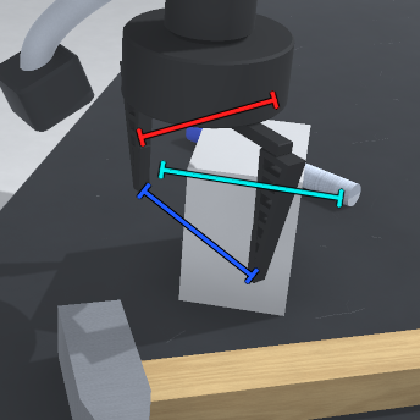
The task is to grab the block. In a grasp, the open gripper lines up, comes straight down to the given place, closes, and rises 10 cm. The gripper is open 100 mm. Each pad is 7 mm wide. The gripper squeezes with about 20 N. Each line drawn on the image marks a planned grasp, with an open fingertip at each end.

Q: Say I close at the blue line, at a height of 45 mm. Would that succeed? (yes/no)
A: no
